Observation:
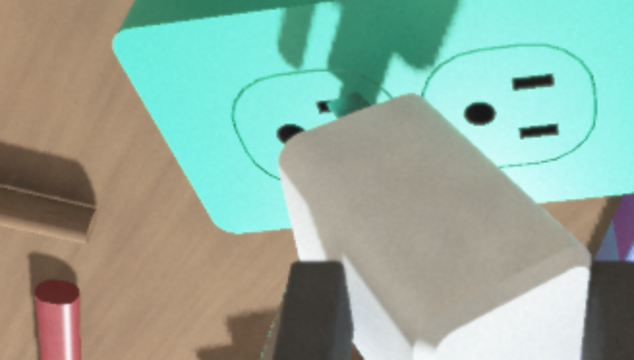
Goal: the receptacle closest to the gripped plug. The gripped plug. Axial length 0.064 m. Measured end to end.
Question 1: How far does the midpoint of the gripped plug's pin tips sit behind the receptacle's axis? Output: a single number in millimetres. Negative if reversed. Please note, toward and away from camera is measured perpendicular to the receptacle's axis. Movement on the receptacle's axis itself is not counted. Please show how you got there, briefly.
Tip at x=322, y=135, receptacle at x=320, y=132
Gap along the axis ≈ 5.1 mm
Pushed straight in, it lands at x=325, y=117
Its miss has a component of 15.5 px toward the viewer
Scale that way ≈ 3.68 px/mm
Offset = 15.5 / 3.68 = 4.2 mm
Answer: -4.2
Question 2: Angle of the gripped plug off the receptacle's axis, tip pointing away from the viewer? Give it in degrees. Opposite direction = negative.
16
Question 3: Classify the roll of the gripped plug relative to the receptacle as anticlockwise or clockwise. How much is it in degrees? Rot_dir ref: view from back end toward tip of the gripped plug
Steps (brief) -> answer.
Across its tip, its midline runs from x=282, y=150 to x=360, y=120
Matched to the receptacle, that would run from x=284, y=155 to x=359, y=115
So it's rolled about 9° clockwise
Answer: 9° clockwise
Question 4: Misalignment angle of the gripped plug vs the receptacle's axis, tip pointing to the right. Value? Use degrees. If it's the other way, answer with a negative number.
-30
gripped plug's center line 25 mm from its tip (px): x=383, y=208
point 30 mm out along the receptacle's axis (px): x=298, y=250
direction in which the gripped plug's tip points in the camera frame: [-0.54, -0.53, 0.66]
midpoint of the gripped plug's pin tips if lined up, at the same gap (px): x=317, y=149
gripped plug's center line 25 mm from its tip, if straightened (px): x=303, y=236
